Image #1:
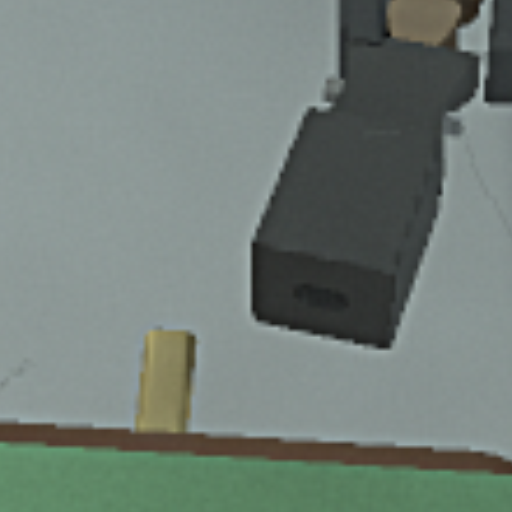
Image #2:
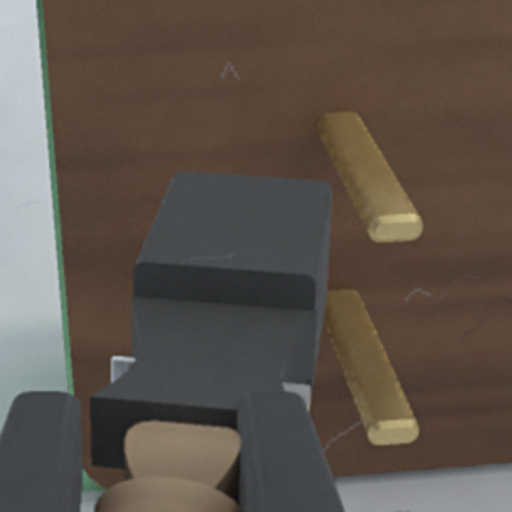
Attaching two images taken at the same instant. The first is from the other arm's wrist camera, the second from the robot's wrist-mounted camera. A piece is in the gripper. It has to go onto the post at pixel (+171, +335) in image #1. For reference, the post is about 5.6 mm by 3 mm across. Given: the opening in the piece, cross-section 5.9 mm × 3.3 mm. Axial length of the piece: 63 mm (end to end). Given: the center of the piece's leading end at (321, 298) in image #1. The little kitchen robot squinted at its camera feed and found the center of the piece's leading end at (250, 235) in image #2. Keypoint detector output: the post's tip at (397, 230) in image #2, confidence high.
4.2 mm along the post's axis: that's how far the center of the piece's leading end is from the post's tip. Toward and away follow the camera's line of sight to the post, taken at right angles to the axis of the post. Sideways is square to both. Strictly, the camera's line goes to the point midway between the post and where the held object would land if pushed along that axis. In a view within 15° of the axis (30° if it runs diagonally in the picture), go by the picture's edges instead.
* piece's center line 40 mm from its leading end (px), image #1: (416, 49)
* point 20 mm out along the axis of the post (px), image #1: (185, 195)
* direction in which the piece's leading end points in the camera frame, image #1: [-0.32, 0.77, -0.55]
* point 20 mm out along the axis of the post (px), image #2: (444, 316)
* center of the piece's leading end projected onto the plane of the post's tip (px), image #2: (245, 219)
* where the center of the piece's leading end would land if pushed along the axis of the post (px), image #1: (319, 329)
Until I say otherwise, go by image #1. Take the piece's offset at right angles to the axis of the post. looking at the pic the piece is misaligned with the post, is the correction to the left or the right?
to the left
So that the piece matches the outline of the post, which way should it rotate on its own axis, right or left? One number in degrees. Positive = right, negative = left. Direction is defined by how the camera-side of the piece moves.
3
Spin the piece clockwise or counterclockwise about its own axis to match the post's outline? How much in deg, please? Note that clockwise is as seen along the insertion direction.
counterclockwise, 3 deg
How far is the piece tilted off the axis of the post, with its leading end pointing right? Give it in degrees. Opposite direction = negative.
-14
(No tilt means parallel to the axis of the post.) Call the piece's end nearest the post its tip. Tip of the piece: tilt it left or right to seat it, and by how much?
Right by 14°
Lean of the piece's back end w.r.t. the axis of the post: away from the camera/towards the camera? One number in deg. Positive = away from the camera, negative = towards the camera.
1
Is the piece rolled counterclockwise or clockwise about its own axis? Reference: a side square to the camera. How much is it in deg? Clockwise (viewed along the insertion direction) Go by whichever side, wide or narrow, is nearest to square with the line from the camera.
clockwise, 13 deg
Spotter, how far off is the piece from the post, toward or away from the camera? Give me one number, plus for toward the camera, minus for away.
+2.9 mm
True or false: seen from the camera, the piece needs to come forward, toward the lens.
False
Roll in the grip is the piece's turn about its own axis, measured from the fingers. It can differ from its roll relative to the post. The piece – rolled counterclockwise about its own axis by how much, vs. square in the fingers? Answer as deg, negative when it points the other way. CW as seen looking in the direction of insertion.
0
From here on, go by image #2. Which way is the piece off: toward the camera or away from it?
Toward the camera, 8.0 mm.
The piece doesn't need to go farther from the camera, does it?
Yes, it does.
